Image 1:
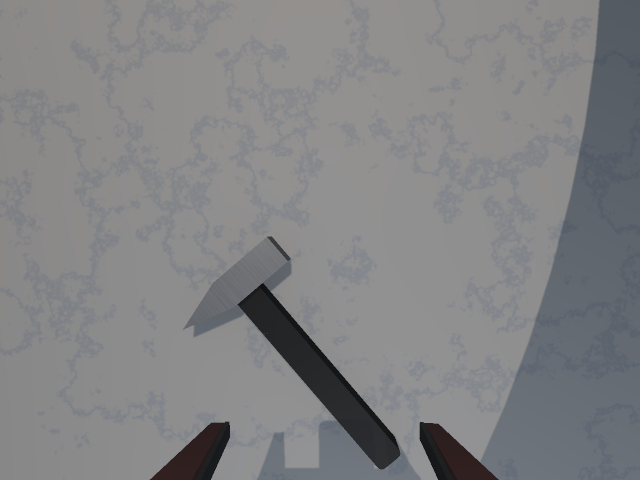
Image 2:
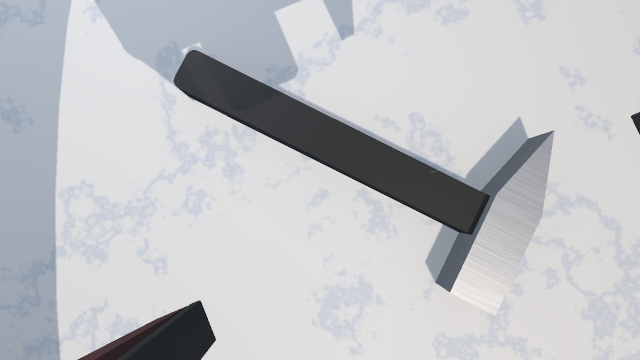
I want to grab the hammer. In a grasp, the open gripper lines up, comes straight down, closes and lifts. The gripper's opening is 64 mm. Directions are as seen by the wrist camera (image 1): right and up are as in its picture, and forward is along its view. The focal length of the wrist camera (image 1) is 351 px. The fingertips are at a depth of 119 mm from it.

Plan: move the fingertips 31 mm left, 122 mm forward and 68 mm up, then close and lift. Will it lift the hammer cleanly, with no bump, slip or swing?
No

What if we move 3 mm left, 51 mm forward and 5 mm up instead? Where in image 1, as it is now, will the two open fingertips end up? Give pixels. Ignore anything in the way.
(250, 363) and (383, 363)

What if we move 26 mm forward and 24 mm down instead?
(245, 454) and (401, 454)
